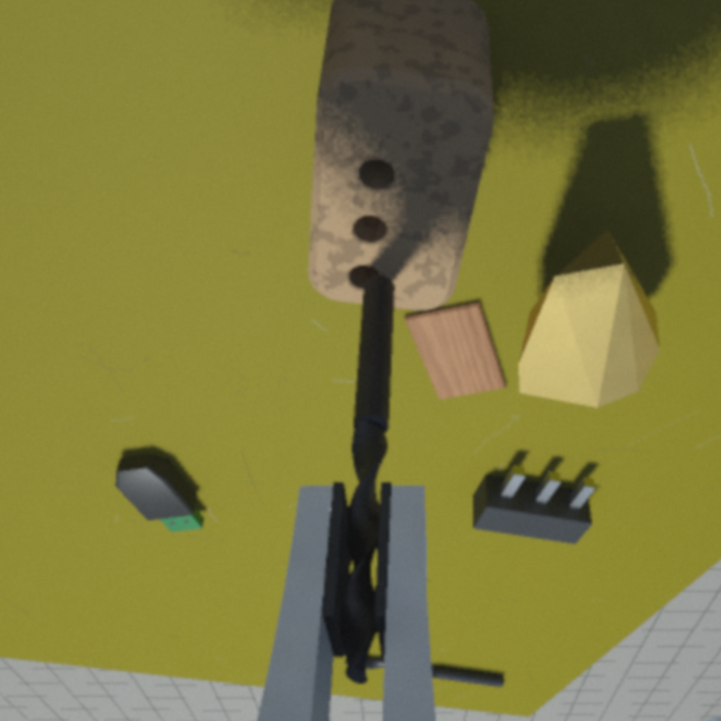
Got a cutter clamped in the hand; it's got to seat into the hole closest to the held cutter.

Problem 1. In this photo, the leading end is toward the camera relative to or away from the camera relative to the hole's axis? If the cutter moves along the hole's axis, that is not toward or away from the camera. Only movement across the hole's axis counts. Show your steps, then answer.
Leading end at (379, 285), hole at (364, 278)
Gap along the axis ≈ 2.8 mm
Pushed straight in, it lands at (379, 275)
Its miss has a component of 4.5 px toward the camera
Scale that way ≈ 3.76 px/mm
Offset = 4.5 / 3.76 = 1.2 mm
=> toward
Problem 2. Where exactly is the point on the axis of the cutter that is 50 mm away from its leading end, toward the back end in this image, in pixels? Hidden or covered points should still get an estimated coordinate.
(366, 497)
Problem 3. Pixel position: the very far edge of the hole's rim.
(363, 290)
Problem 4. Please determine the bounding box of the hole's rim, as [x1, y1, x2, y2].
[348, 266, 380, 290]
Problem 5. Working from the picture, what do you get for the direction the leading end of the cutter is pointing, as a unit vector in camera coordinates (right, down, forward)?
[0.00, -0.80, 0.59]
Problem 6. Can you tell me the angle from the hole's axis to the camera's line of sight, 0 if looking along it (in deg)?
43°
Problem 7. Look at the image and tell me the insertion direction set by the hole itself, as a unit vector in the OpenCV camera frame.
[0.00, -0.80, 0.59]
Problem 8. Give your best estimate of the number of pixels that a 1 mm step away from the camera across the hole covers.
3.7
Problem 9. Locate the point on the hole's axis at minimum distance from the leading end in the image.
(363, 288)
